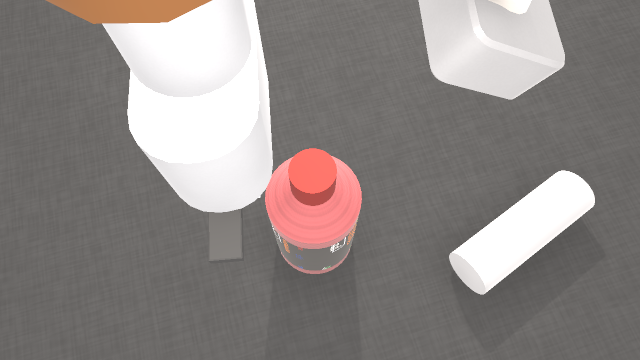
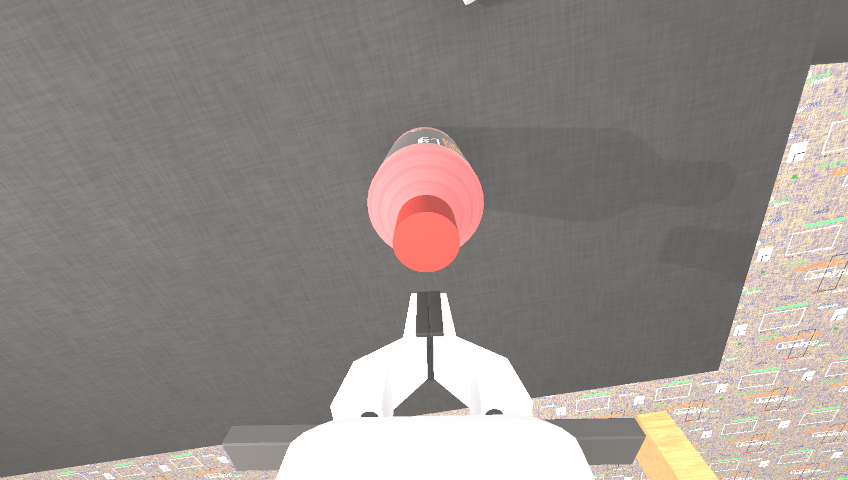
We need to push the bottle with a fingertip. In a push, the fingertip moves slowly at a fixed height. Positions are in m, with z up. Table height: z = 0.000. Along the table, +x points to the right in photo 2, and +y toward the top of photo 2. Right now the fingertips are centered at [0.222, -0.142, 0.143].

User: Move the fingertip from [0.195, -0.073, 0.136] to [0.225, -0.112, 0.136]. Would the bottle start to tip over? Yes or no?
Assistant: Yes
